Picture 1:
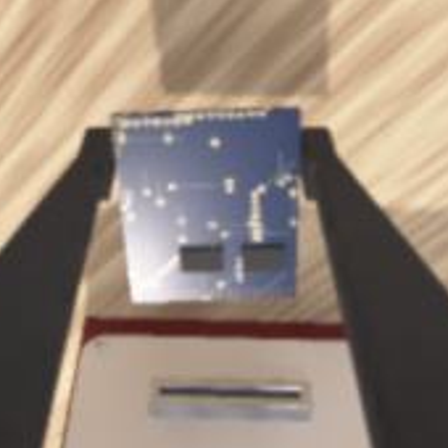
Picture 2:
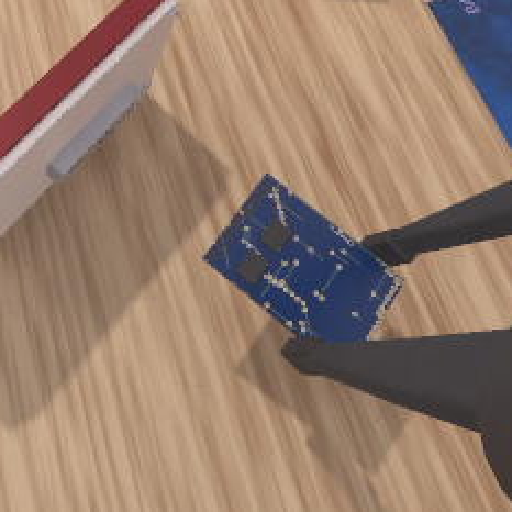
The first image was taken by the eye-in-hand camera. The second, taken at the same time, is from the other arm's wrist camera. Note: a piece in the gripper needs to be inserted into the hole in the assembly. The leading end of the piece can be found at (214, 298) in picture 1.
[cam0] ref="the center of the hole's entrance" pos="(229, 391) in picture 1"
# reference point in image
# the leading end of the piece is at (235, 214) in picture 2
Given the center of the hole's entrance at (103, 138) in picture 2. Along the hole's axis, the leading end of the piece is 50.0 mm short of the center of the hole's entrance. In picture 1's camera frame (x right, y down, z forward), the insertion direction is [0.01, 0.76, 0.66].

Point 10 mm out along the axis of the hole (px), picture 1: (230, 371)

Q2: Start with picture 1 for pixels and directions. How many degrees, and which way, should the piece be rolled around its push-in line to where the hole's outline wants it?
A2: 2° clockwise.

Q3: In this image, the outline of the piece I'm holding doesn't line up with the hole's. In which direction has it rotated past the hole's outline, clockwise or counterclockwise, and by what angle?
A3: Counterclockwise, 2°.
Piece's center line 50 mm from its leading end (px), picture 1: (205, 121)
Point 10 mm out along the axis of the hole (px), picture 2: (126, 155)
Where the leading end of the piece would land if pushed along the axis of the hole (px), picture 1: (215, 411)
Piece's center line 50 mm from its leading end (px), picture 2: (369, 321)
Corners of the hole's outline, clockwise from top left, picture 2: (138, 101), (136, 105), (67, 176), (68, 173)

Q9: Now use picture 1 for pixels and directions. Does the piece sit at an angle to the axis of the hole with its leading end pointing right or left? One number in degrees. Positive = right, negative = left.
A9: 2
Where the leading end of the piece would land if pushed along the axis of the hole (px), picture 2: (113, 122)

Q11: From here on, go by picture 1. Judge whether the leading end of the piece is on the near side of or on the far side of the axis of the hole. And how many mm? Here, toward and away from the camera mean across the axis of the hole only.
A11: Near side, 6.2 mm

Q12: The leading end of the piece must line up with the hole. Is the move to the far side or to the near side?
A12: Far side

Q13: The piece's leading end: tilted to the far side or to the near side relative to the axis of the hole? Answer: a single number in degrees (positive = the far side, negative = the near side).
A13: -7

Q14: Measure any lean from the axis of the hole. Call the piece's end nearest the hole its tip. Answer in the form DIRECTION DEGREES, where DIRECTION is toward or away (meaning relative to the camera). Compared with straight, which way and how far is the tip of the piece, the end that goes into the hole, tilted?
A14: toward 7
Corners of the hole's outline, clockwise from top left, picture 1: (160, 385), (299, 389), (300, 397), (159, 393)
